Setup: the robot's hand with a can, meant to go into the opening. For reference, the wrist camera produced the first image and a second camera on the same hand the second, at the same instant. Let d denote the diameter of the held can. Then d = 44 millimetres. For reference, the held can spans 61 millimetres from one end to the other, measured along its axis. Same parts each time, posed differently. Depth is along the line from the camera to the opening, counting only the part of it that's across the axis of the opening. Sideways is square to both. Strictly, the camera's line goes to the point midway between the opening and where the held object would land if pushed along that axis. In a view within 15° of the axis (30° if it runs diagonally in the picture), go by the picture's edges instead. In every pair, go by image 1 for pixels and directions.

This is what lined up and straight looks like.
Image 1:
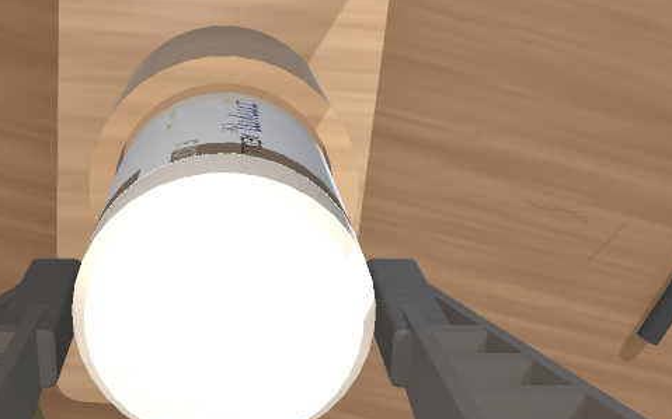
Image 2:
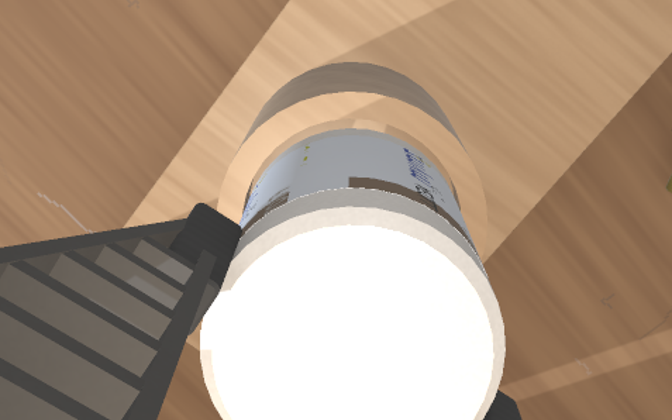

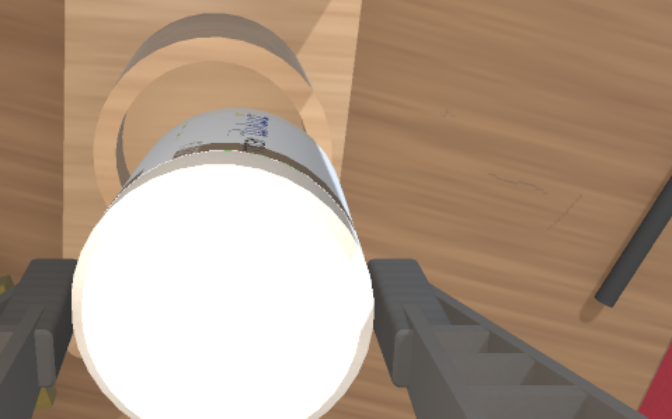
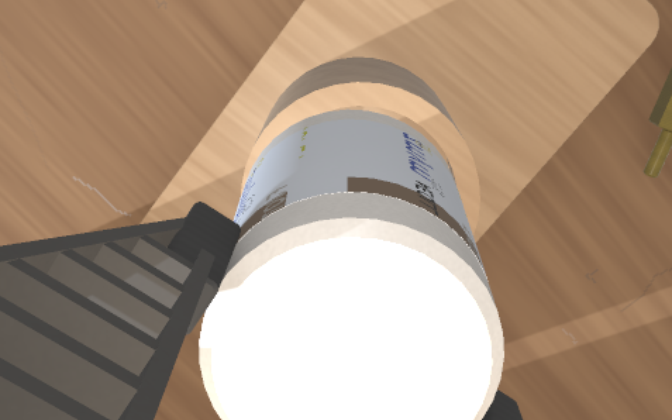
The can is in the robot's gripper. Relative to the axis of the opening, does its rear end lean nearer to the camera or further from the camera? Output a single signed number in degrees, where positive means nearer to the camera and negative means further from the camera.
4

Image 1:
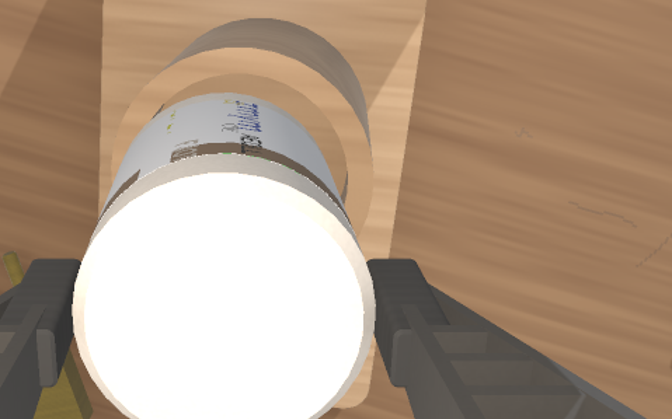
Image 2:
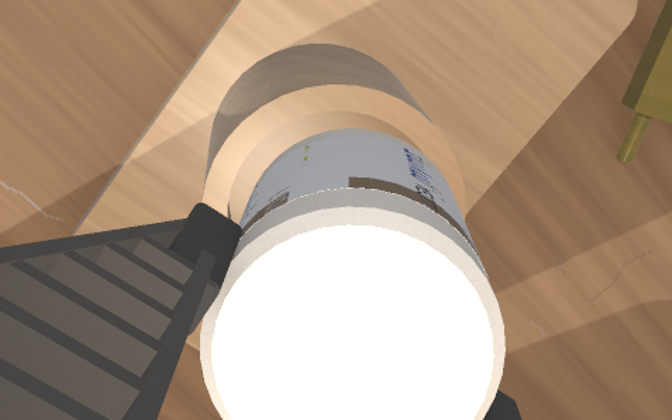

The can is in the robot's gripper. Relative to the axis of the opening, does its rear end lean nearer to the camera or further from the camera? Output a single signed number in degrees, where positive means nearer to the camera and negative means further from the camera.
3

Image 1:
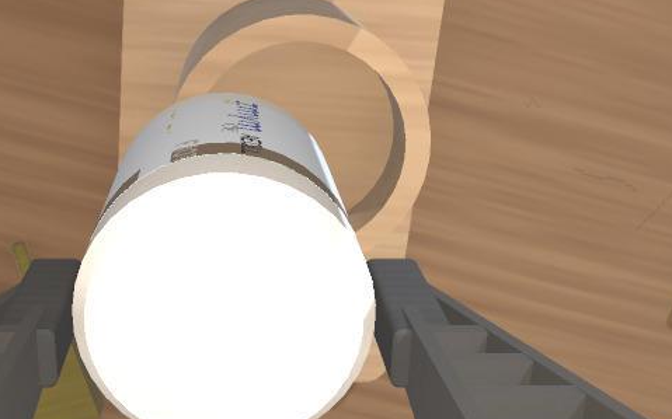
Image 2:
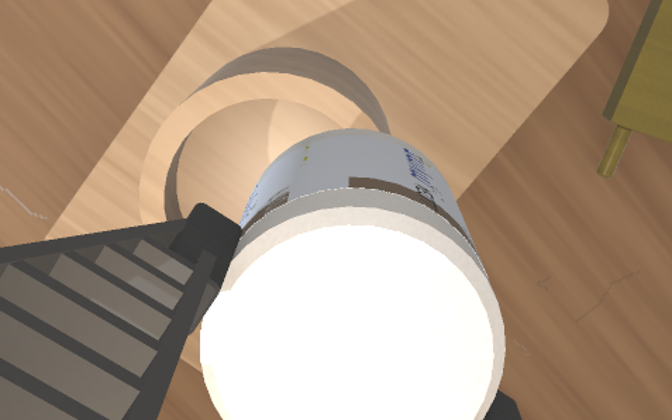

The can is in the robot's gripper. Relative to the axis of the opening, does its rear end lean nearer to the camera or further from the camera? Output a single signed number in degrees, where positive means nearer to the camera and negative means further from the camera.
0
